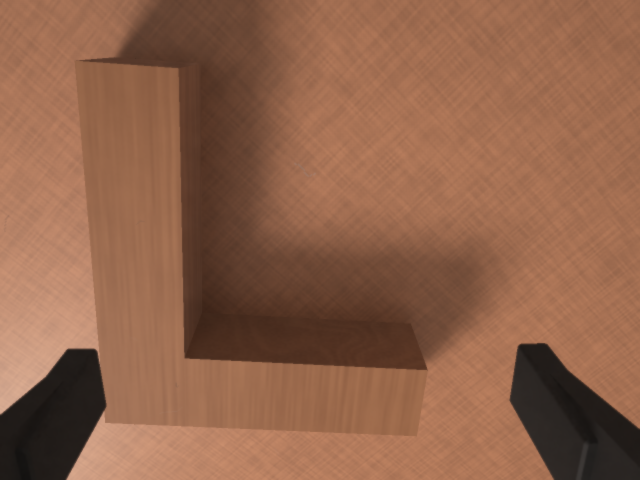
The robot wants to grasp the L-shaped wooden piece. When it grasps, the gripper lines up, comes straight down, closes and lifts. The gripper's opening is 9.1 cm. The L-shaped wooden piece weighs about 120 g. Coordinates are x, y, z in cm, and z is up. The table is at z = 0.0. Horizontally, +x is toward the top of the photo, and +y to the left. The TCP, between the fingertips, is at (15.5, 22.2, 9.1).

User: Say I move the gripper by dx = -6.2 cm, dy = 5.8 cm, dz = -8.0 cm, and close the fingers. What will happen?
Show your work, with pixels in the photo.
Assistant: Open fingertips: (51, 391) and (278, 388)
Their height above the table: 1.1 cm
Way in: a finger hits the L-shaped wooden piece at (292, 408).
Answer: A finger hits the L-shaped wooden piece on the way in.

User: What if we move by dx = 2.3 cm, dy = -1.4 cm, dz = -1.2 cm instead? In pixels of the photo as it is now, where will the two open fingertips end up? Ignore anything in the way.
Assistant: (171, 259) and (568, 256)

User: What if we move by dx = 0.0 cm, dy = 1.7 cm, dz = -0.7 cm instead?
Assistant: (42, 360) and (431, 355)

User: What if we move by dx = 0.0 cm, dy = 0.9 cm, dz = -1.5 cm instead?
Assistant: (87, 342) and (454, 337)

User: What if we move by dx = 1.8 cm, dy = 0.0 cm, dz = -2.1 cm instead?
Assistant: (122, 264) and (492, 261)

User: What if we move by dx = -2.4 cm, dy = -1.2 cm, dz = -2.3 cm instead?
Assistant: (188, 401) and (513, 396)

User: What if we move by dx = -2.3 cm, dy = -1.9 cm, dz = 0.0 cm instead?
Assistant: (198, 457) and (579, 451)
